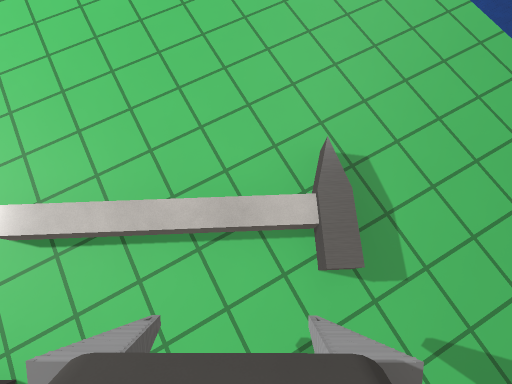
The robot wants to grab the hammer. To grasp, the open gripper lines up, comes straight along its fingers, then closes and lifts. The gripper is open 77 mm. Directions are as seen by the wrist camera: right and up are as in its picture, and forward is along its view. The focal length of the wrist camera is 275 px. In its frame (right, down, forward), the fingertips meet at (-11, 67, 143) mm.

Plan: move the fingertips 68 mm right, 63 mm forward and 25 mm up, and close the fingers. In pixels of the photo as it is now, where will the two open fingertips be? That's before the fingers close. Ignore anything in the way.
(280, 247) and (382, 247)

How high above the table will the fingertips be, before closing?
4 mm

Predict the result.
It's held firmly, and lifts cleanly.

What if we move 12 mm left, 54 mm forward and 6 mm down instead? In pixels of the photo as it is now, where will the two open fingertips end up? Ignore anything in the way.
(170, 293) and (278, 293)

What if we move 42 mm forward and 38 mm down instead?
(182, 347) and (296, 348)
